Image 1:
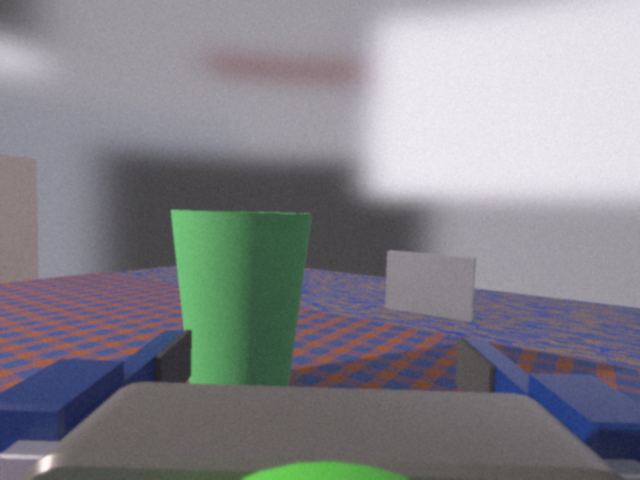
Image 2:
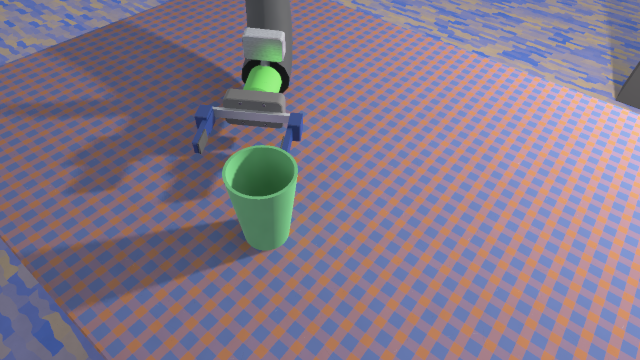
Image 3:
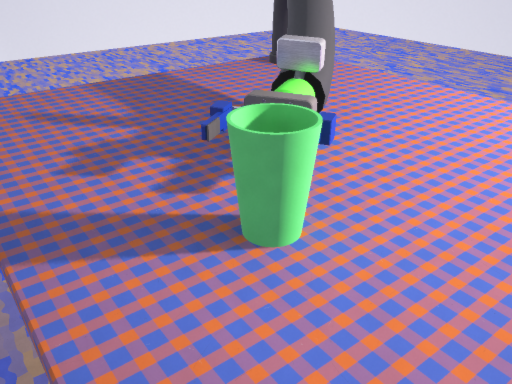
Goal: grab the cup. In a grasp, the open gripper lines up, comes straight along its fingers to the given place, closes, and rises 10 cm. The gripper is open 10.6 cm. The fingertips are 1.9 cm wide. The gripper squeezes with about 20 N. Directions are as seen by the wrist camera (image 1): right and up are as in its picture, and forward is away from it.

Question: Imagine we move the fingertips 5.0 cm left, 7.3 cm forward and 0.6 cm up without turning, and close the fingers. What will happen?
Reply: It's held firmly, and lifts cleanly.
